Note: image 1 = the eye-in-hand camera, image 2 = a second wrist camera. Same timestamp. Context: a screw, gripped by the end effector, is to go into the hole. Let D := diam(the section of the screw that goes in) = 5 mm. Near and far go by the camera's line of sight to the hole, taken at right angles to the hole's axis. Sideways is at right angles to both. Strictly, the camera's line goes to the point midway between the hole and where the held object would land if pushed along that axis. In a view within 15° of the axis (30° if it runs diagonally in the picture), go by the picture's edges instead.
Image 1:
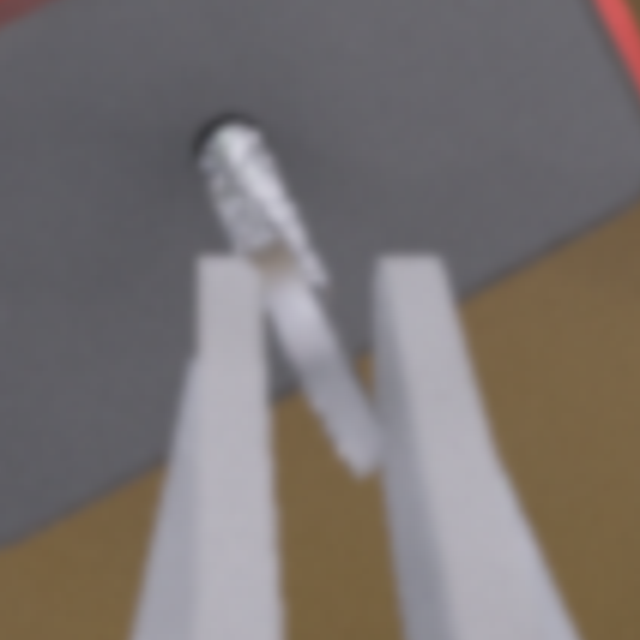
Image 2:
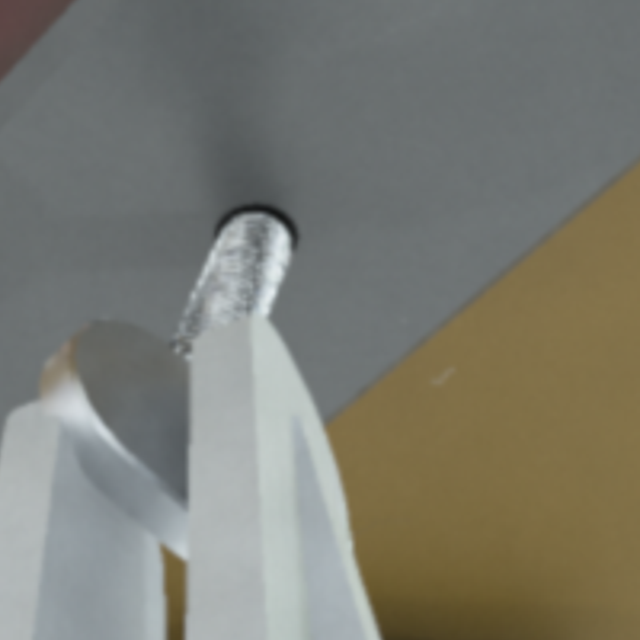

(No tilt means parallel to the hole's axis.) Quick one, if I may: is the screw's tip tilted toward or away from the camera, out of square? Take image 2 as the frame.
Away
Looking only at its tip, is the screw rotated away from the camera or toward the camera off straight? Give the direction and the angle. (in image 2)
Away from the camera, 12°
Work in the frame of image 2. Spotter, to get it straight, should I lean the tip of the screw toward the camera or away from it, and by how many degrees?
Toward the camera, 12°
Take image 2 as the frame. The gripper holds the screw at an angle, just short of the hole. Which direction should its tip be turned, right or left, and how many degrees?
Left, 12 degrees
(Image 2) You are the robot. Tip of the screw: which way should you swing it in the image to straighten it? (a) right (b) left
b
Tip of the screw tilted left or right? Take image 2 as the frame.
Right
